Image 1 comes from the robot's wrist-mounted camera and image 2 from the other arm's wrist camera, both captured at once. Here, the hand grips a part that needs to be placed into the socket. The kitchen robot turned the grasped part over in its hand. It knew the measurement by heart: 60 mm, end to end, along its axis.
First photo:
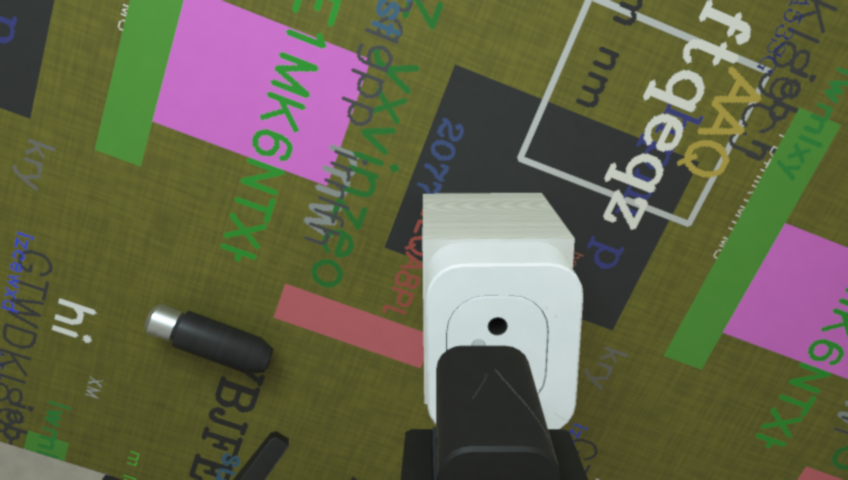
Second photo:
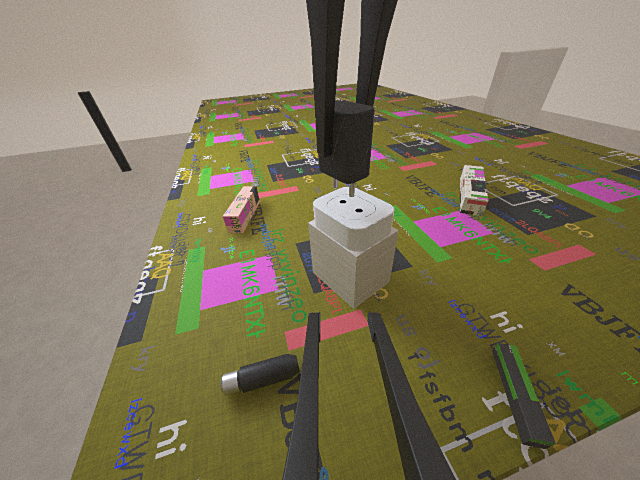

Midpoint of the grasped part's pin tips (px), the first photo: [477, 374]
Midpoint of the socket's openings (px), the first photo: [496, 354]
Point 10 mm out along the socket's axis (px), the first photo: [500, 369]
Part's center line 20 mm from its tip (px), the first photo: [482, 413]
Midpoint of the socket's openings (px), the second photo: [350, 206]
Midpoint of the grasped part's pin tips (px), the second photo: [343, 191]
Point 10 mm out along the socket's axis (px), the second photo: [351, 195]
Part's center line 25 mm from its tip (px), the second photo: [343, 160]
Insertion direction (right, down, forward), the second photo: [0.05, 0.78, 0.62]
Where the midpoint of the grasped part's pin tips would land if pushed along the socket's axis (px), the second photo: [343, 208]
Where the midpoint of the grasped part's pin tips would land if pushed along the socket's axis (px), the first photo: [473, 350]

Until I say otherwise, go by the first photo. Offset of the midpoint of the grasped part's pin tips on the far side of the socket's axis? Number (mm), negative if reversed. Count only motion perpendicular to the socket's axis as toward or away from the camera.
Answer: -2.8

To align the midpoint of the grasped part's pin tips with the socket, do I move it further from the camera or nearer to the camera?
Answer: Further

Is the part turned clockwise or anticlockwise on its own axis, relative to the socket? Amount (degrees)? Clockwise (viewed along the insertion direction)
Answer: 1 degree clockwise

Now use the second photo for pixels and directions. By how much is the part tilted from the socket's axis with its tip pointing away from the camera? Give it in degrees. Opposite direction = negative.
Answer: 1
